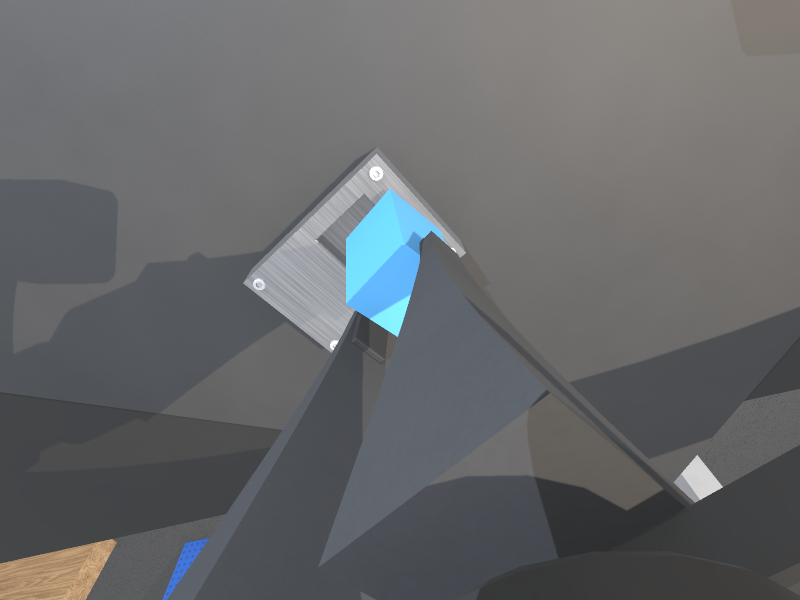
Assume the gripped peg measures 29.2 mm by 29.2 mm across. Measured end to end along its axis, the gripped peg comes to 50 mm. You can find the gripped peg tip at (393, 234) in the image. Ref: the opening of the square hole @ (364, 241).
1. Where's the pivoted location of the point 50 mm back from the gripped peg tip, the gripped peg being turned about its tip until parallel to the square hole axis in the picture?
(397, 288)

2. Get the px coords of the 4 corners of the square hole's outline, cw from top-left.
(316, 240), (364, 195), (410, 243), (363, 283)

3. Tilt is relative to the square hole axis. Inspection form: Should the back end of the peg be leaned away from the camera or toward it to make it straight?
The back end should be leaned 4° toward the camera.

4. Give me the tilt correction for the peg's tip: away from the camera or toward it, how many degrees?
Away from the camera, 4°

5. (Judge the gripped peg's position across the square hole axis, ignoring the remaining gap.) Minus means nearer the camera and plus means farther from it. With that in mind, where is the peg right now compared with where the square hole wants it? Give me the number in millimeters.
-5.1 mm

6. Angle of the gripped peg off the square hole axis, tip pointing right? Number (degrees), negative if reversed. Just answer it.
-4

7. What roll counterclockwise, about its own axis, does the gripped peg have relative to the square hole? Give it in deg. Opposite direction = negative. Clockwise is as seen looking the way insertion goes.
6

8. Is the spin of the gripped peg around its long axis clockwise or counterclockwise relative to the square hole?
counterclockwise

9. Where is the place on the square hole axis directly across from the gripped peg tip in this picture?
(363, 244)

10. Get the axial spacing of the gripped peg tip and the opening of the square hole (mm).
3.3 mm

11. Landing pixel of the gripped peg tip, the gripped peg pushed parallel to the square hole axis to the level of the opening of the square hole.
(392, 231)

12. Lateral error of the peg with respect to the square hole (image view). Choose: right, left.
Right
